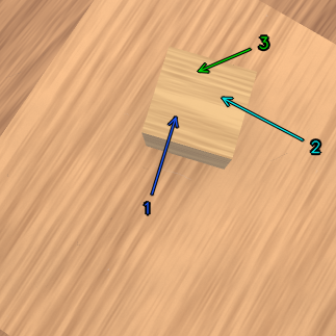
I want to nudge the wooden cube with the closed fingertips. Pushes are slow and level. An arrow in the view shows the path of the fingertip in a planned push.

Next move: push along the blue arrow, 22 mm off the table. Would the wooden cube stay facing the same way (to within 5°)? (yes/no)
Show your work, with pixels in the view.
The push goes from (151, 194) to (175, 117).
In the view, it goes mostly up.
The center of mass is at (198, 111).
The push's line passes left of the center of mass.
Pushing up, left of the center of mass, turns it clockwise.
Answer: no
